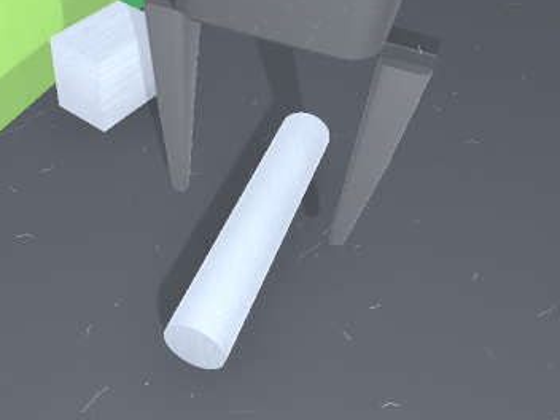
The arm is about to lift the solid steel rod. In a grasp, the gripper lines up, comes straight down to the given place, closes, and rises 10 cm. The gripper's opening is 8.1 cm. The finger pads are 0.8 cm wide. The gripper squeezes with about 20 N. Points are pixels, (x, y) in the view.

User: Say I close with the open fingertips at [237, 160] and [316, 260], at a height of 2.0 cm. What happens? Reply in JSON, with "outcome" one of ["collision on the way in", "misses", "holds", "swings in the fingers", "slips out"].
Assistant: {"outcome": "slips out"}
